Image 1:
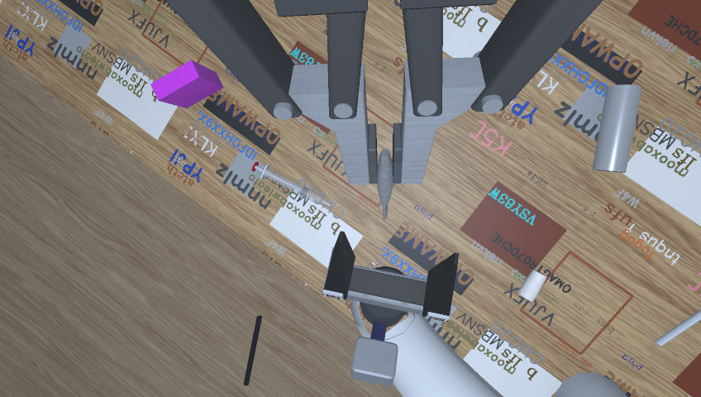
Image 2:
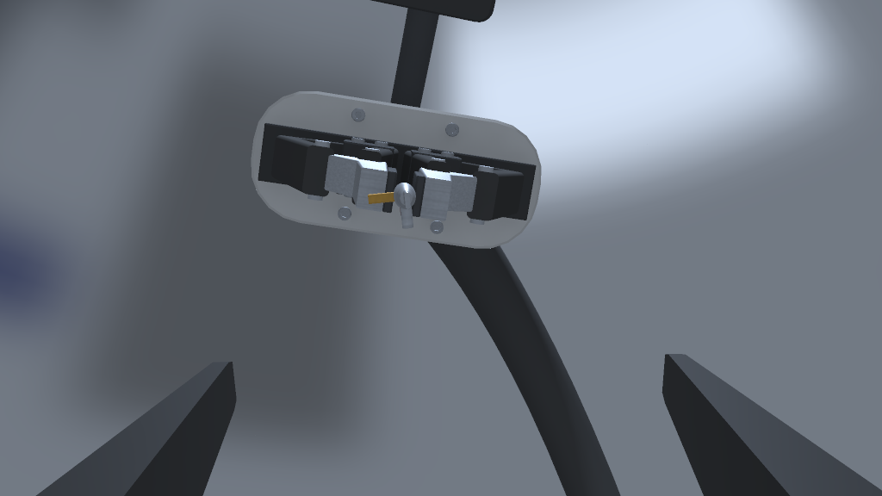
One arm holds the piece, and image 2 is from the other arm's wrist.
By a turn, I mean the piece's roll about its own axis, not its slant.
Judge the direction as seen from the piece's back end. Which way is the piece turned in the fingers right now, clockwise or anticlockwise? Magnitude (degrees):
Clockwise, 14.2 deg
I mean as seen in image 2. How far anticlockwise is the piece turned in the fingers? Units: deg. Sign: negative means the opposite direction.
14.2
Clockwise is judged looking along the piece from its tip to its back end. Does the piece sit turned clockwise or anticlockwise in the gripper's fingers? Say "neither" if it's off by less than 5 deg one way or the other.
Anticlockwise
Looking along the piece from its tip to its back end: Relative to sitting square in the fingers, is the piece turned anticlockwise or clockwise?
Anticlockwise
